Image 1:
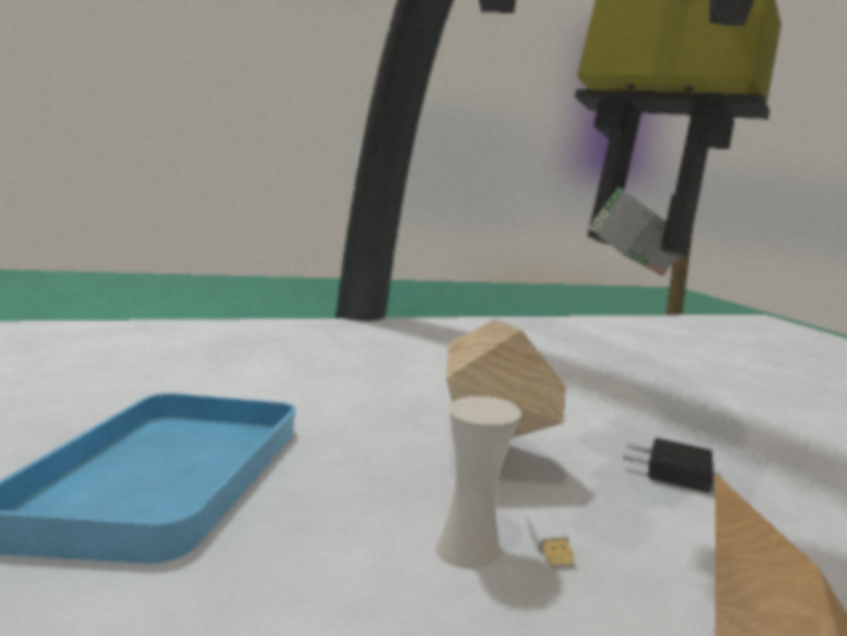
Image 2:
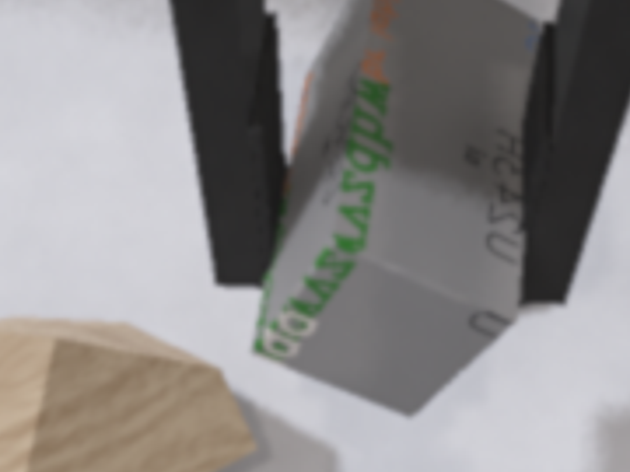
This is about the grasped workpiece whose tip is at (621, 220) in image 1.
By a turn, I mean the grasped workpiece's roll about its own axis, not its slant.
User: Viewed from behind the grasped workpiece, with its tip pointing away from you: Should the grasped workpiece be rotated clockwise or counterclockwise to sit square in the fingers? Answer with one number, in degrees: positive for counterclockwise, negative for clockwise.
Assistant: -26.3

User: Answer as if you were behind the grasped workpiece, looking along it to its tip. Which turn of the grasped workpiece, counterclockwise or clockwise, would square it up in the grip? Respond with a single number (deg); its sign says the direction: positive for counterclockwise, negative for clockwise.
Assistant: -26.3

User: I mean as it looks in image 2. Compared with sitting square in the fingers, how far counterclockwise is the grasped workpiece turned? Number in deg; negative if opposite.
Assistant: -26.3

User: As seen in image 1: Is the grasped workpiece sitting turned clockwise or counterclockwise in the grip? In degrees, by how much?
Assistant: clockwise, 26.3°
